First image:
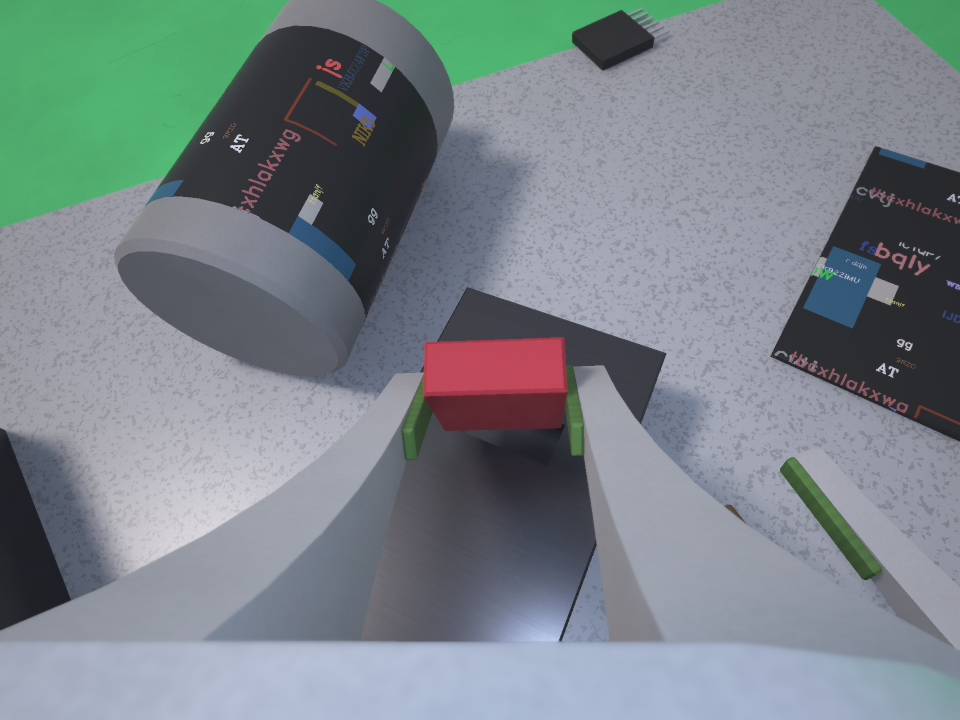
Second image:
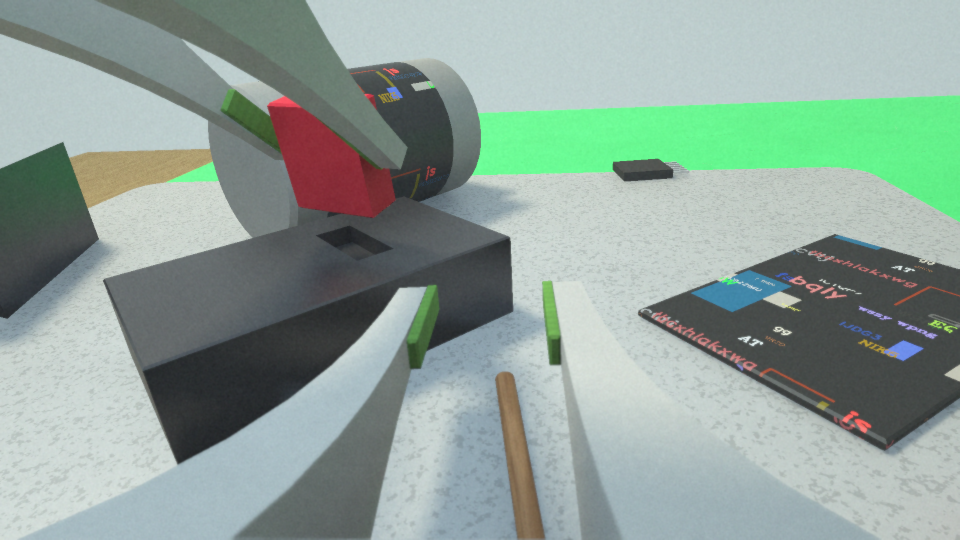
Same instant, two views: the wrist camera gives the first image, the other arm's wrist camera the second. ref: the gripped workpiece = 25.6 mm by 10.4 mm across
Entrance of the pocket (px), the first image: (505, 425)
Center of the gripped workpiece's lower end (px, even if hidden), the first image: (502, 407)
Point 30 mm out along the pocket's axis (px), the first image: (495, 368)
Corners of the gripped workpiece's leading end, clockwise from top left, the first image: (448, 389), (555, 386), (557, 426), (448, 428)
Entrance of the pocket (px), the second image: (353, 241)
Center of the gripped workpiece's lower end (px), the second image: (346, 205)
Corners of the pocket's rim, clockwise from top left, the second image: (315, 235), (349, 225), (394, 248), (357, 260)
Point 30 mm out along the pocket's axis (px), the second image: (335, 134)
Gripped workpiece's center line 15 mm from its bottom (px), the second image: (333, 153)
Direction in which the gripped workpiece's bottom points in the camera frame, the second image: [0.11, 0.83, 0.54]
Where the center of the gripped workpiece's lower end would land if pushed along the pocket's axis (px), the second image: (353, 241)
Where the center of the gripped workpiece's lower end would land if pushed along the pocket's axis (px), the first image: (505, 425)
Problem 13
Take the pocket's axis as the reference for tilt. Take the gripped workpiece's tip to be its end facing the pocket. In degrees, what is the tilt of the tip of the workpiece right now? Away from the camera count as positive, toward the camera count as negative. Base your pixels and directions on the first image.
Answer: +8.4°
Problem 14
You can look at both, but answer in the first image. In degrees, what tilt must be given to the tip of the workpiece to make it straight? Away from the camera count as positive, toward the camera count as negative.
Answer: -8.4°
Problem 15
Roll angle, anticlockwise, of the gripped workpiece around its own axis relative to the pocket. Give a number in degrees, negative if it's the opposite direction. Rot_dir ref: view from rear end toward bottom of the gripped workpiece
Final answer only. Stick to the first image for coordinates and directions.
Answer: 24.6
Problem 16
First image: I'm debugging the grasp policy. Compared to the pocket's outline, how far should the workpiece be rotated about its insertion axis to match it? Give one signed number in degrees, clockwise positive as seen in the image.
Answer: 24.6°
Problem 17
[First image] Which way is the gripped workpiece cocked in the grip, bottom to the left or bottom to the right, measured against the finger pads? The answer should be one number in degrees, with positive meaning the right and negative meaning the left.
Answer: -1.0
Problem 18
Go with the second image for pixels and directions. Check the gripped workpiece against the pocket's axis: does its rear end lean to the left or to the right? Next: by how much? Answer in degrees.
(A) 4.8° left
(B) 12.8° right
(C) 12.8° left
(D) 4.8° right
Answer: A
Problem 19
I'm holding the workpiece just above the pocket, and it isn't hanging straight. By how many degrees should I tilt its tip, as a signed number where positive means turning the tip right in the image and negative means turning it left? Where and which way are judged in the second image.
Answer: -4.8°
